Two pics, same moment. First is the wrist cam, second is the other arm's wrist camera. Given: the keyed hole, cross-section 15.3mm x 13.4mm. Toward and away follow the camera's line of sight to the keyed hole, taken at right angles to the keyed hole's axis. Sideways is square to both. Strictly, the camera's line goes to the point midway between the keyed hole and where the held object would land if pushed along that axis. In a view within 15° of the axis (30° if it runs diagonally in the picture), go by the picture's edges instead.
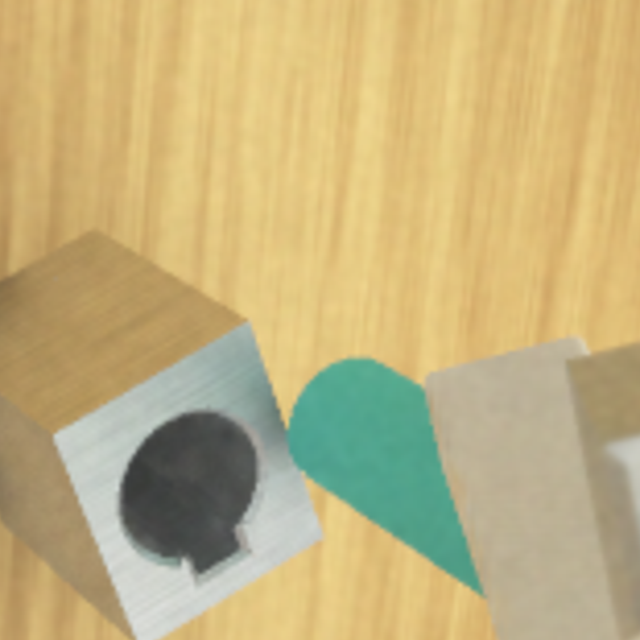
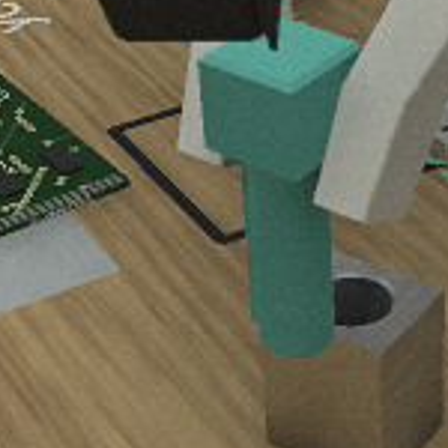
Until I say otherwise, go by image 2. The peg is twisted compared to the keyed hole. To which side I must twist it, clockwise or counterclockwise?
Counterclockwise
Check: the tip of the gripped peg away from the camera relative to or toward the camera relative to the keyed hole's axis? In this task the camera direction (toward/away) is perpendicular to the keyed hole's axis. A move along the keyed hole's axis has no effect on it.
toward
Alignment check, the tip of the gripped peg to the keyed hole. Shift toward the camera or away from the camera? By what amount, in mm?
away, 11.3 mm
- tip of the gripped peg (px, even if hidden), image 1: (341, 418)
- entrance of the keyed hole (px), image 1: (193, 488)
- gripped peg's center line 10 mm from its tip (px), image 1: (406, 459)
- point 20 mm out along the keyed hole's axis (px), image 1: (317, 581)
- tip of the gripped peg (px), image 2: (297, 337)
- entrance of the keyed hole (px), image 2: (351, 298)
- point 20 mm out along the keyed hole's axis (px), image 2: (348, 195)
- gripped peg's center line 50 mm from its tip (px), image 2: (281, 53)
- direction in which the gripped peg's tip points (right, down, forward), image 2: [0.00, 0.84, 0.54]
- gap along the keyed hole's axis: 1.4 mm
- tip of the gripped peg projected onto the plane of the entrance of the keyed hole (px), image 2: (297, 344)
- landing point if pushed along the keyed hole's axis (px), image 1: (332, 413)
